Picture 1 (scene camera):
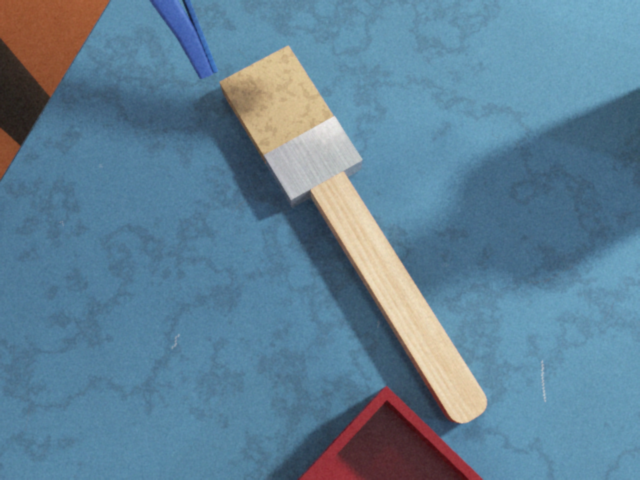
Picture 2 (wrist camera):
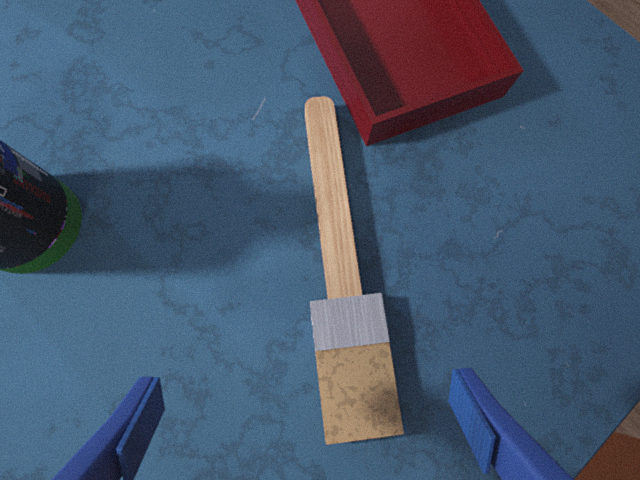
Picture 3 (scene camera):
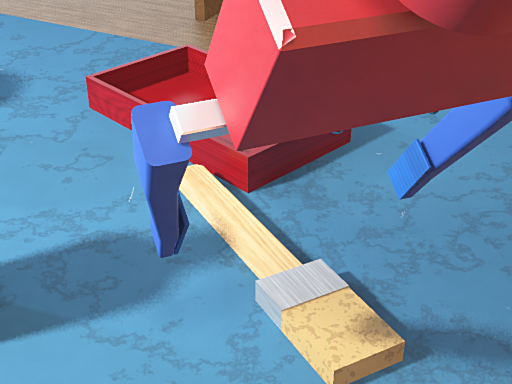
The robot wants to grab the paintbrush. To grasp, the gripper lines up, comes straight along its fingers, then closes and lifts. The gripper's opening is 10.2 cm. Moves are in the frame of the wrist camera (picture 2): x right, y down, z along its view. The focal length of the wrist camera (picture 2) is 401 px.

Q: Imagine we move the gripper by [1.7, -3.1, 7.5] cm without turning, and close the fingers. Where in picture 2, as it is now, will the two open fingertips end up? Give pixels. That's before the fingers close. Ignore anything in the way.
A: [248, 282] and [436, 279]

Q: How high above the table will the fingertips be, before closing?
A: 1.5 cm

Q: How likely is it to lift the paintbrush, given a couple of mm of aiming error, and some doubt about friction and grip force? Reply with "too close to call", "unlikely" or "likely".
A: too close to call

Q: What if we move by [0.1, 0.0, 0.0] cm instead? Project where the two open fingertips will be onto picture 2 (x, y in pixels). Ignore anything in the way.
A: [165, 392] and [452, 384]

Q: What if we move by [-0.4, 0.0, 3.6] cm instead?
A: [185, 361] and [414, 355]

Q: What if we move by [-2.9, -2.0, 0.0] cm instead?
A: [81, 335] and [370, 329]

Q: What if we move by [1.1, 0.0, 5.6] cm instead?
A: [229, 349] and [435, 344]

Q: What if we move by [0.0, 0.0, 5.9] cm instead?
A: [208, 347] and [412, 343]

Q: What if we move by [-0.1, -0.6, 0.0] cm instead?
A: [161, 375] and [448, 367]

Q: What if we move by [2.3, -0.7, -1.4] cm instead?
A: [218, 386] and [534, 377]
